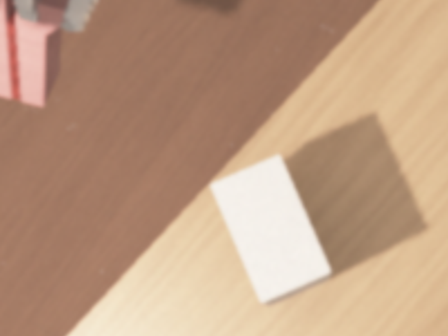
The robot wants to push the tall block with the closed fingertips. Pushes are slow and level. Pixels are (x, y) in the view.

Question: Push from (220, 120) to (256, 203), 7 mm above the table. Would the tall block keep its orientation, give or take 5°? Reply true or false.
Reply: true
